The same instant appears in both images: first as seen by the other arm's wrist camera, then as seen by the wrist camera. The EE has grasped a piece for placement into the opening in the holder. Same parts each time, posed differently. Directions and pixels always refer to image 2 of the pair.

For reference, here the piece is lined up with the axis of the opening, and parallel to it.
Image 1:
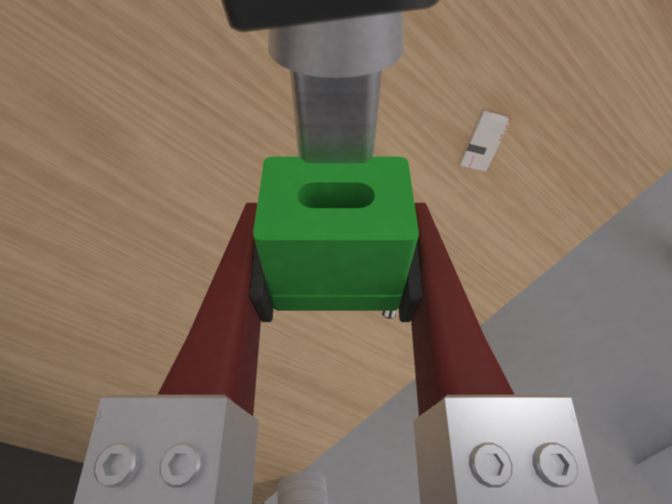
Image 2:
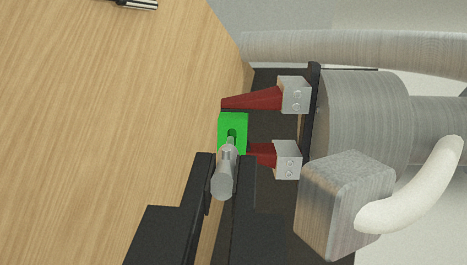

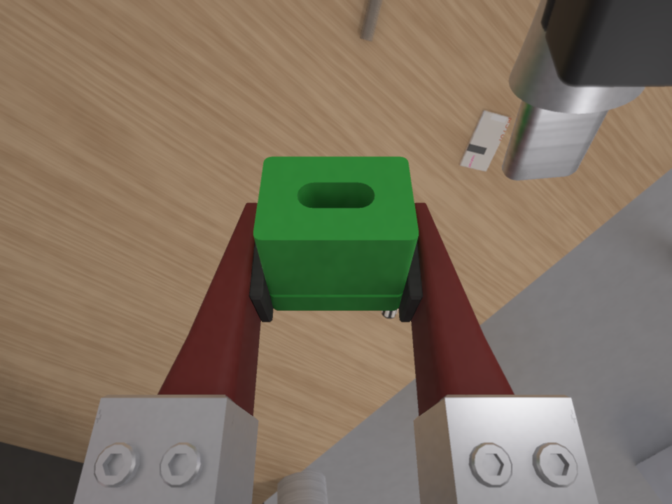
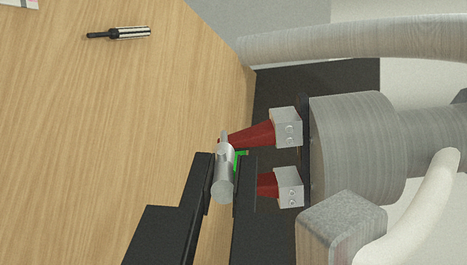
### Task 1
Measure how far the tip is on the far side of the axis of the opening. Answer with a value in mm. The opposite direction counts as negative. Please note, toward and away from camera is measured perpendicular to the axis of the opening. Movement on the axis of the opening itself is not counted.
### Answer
-29.6
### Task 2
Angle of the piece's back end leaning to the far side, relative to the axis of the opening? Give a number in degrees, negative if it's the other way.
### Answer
7
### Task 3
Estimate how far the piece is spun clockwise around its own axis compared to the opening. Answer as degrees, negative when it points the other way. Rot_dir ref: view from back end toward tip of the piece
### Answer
0
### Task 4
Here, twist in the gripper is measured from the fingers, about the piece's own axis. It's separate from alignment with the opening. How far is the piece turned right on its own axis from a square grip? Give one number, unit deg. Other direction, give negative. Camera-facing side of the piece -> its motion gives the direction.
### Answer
-7
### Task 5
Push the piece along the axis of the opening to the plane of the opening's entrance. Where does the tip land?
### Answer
(224, 134)

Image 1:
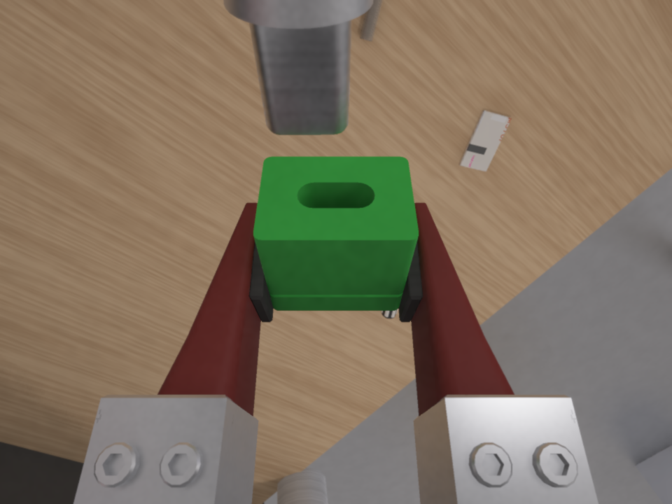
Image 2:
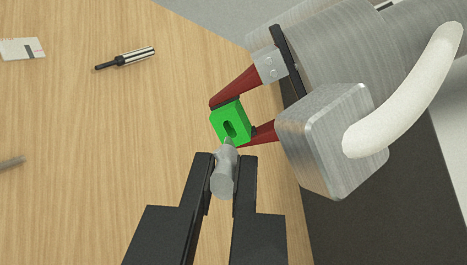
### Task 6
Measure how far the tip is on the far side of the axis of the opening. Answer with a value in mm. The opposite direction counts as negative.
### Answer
3.0
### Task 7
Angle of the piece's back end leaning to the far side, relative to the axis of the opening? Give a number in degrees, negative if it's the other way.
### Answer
0
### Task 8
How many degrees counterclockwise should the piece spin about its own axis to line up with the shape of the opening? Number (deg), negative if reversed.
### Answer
-1
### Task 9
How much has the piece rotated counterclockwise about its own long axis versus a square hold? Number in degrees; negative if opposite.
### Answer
28
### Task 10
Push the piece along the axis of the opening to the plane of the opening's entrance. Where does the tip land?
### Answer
(232, 134)
